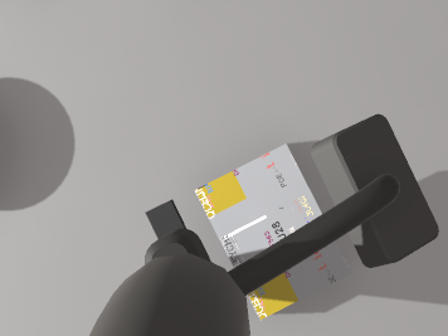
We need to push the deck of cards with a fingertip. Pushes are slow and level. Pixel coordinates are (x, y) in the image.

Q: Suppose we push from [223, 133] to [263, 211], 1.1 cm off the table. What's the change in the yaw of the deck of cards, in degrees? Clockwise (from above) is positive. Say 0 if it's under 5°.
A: 0
